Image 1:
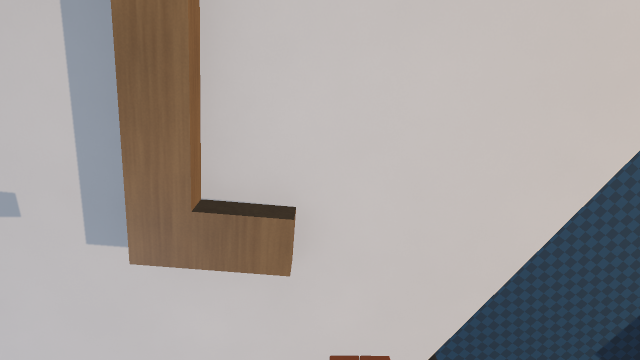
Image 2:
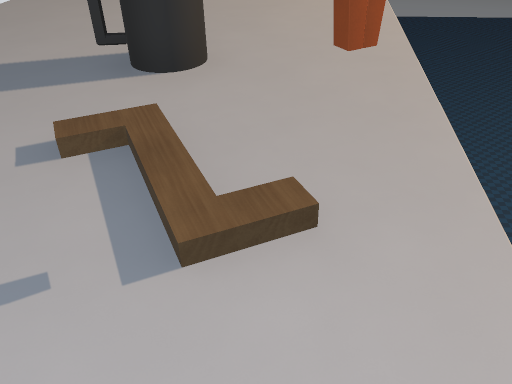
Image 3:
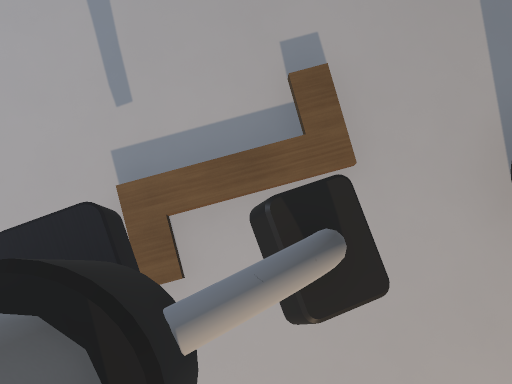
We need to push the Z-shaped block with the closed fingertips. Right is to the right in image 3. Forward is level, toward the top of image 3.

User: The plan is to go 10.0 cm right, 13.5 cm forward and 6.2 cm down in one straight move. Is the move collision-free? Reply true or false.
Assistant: true
